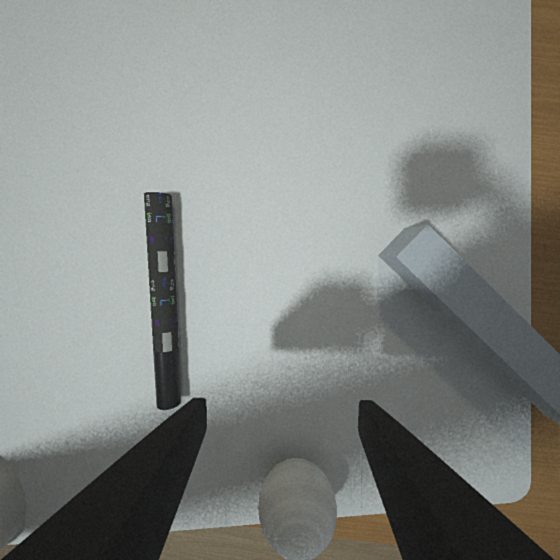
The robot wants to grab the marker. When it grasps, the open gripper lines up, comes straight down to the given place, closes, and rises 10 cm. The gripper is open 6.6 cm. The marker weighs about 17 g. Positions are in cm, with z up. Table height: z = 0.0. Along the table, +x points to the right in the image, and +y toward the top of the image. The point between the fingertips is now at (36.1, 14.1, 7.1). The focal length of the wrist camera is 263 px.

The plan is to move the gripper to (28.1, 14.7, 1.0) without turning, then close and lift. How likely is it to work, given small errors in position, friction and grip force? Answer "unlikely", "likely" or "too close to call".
too close to call
